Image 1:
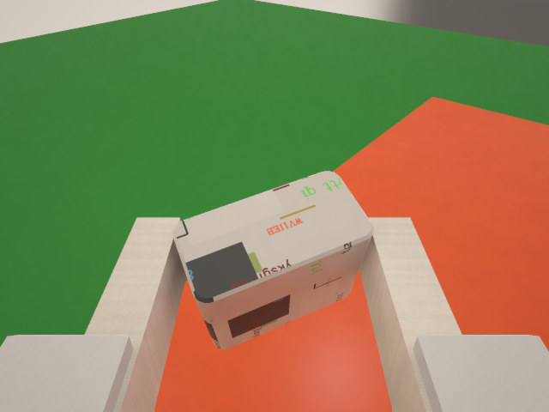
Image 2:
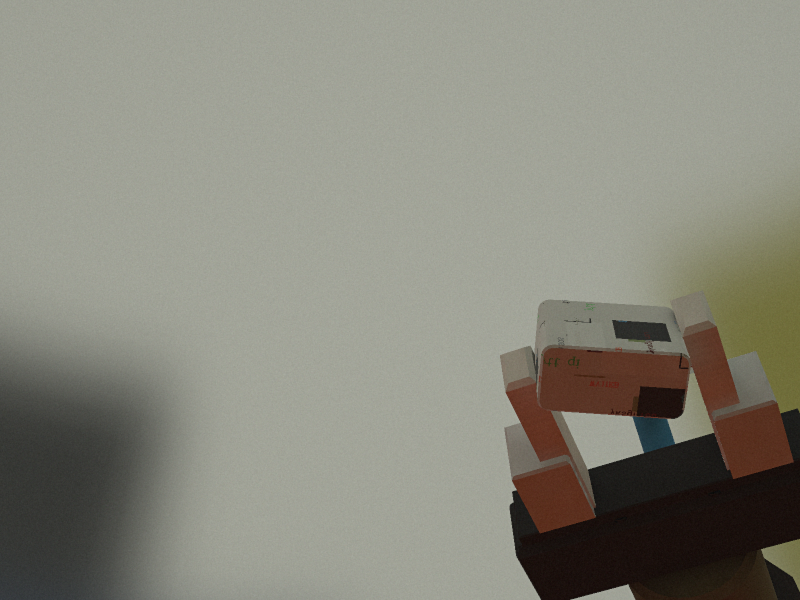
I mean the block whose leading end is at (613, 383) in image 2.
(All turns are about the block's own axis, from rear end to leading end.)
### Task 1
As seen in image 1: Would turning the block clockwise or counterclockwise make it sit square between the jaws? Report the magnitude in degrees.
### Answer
24 degrees clockwise

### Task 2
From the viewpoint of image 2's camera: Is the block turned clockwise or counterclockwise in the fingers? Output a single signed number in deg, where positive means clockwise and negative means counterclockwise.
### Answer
24

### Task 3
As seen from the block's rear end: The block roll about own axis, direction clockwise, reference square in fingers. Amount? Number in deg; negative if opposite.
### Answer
-24

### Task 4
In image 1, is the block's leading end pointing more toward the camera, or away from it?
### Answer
away

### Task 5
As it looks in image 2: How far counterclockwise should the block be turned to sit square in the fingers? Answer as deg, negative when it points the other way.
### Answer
24
